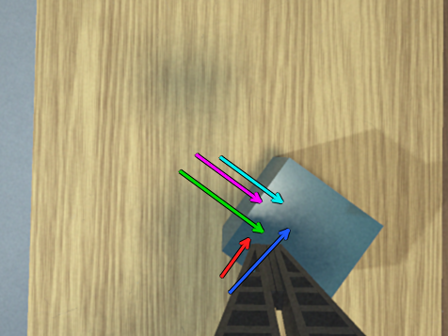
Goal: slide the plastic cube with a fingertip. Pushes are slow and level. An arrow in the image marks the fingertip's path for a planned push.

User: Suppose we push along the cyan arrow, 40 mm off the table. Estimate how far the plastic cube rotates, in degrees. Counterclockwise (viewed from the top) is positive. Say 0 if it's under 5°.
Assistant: -12
